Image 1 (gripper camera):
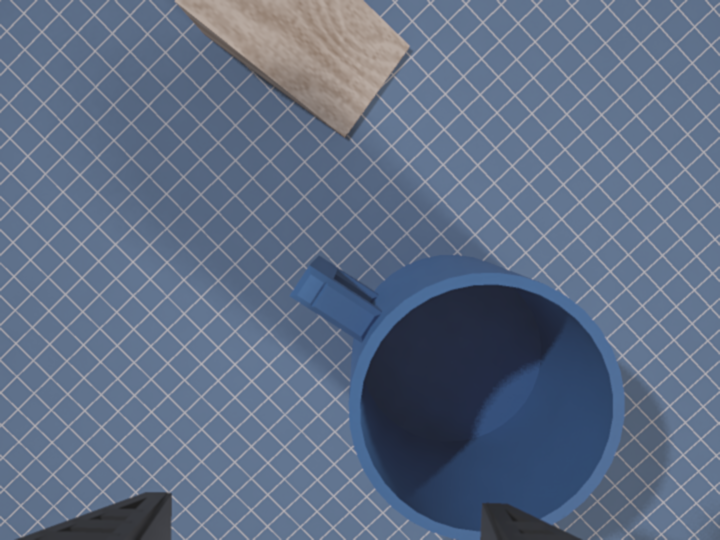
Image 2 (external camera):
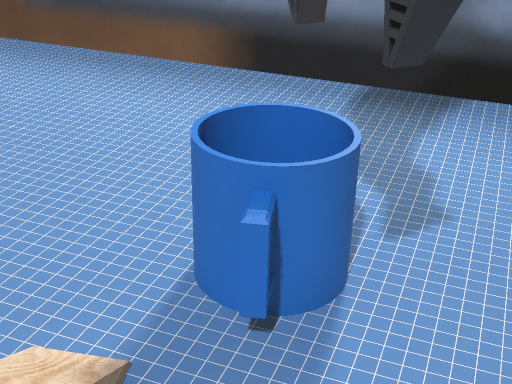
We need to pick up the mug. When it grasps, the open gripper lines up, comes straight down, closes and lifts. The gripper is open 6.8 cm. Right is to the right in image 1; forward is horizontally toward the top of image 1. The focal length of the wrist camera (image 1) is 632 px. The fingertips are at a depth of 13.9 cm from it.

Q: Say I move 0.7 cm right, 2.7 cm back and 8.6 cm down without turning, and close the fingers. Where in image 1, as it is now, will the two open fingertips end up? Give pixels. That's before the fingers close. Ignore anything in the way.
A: (264, 476) and (453, 483)

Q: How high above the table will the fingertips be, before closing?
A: 5.0 cm

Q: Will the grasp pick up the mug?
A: No.
